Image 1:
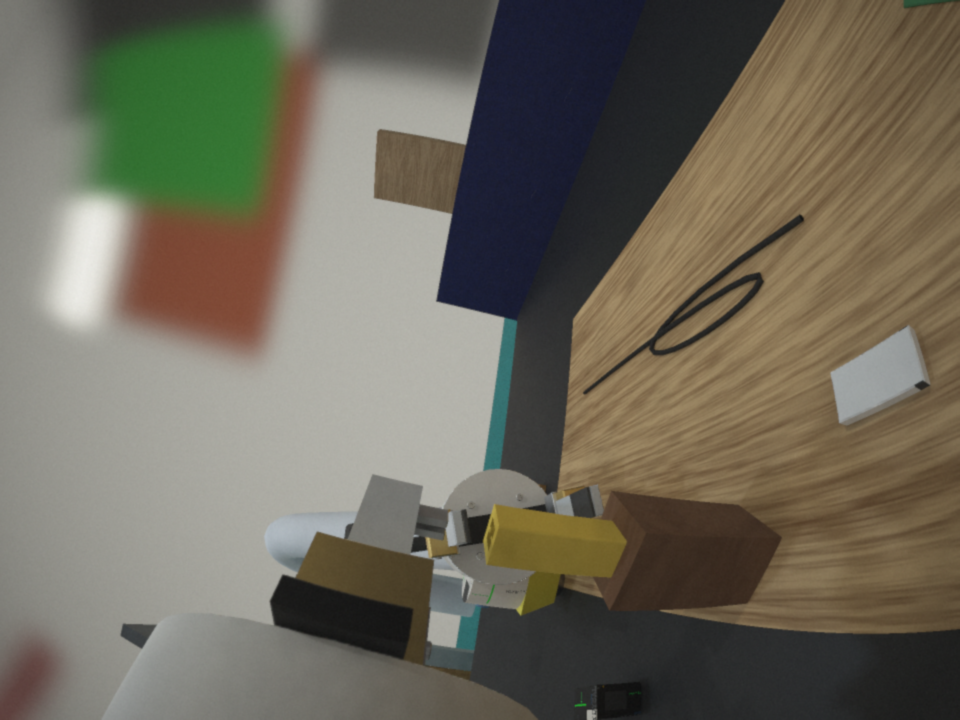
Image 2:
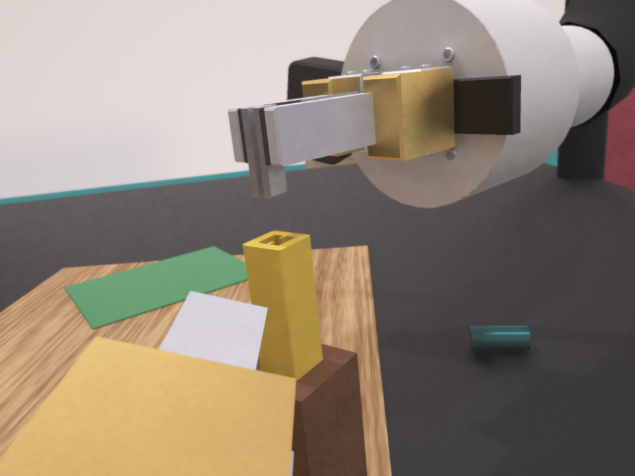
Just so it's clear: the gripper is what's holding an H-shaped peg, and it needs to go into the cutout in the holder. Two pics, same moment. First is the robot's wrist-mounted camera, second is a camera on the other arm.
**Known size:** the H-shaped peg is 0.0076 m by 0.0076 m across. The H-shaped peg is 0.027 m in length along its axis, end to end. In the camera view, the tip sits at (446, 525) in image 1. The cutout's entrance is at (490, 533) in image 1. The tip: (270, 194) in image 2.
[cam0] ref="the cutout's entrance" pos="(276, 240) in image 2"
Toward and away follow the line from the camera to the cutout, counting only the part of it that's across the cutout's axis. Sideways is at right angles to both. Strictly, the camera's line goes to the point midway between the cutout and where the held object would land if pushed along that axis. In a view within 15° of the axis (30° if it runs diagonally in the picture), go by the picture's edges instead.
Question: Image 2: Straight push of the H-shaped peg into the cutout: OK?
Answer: Yes. It's lined up and straight, so push it straight in.
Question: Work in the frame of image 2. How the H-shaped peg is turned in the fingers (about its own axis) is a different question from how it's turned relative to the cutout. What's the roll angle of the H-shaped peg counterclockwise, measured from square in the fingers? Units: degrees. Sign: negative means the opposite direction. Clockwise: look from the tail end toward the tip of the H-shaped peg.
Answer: 12
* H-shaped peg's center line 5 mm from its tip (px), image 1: (431, 522)
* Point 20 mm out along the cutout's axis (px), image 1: (431, 522)
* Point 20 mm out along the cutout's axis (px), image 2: (268, 178)
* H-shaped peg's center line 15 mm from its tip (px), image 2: (263, 145)
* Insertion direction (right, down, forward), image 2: [0.10, 0.95, 0.30]
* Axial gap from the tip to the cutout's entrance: 1.50 cm
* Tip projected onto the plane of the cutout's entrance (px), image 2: (275, 240)
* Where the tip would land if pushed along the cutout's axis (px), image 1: (490, 533)
